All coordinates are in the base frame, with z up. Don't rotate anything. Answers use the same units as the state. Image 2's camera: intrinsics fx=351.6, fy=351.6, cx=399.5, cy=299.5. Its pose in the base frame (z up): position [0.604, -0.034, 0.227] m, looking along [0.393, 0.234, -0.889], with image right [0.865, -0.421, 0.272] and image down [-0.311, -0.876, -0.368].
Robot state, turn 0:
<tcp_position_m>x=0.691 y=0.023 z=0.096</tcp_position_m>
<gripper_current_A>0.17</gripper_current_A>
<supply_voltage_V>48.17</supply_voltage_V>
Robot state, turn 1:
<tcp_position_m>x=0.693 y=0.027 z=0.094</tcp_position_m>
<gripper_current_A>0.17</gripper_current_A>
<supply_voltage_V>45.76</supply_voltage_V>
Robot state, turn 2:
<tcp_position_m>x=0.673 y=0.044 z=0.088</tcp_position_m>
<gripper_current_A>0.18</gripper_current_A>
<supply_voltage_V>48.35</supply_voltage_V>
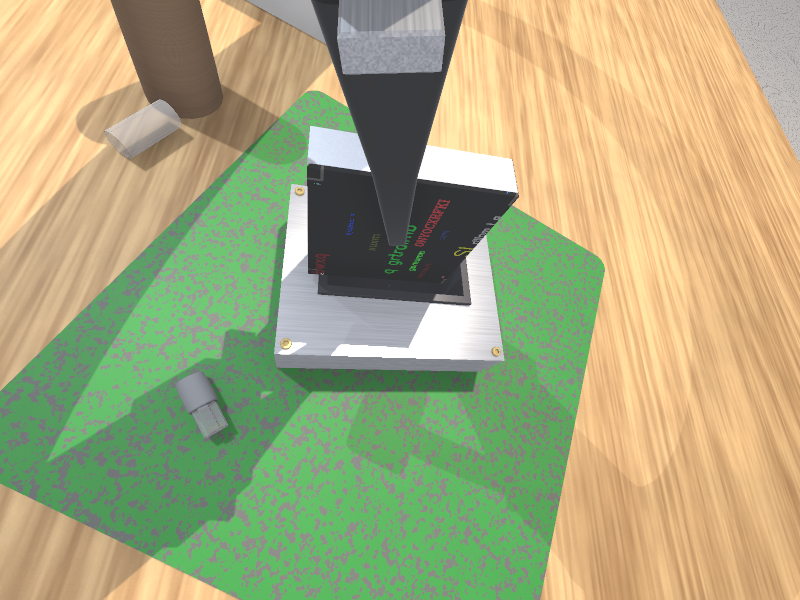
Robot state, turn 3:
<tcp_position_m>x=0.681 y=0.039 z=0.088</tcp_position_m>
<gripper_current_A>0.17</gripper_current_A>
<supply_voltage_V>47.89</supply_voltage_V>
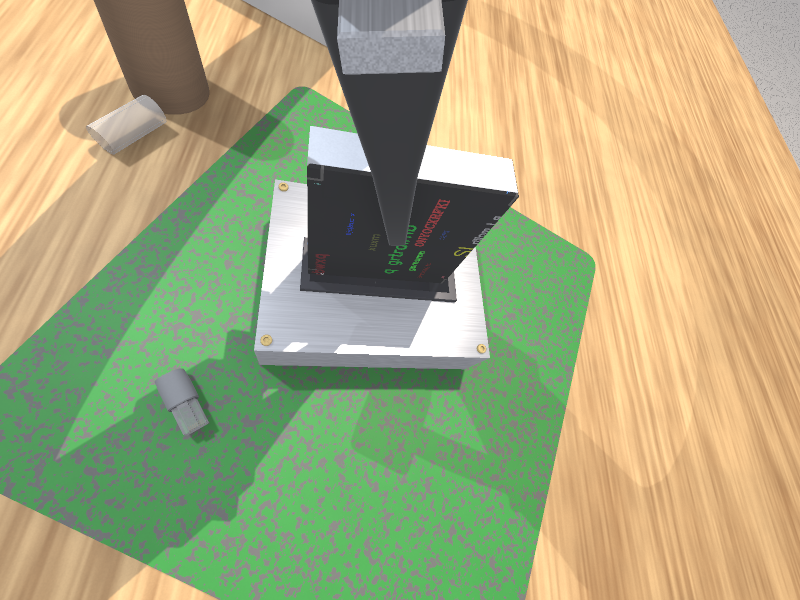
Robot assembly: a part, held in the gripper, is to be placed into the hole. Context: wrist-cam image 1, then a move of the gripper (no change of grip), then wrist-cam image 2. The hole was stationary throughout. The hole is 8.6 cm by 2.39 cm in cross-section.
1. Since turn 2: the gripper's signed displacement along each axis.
x=0.008 y=-0.005 z=0.000
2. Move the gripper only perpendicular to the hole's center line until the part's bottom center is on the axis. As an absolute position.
x=0.685 y=0.037 z=0.088
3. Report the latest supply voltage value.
47.89 V
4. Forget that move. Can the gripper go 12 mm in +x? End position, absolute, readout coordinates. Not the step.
x=0.693 y=0.039 z=0.088
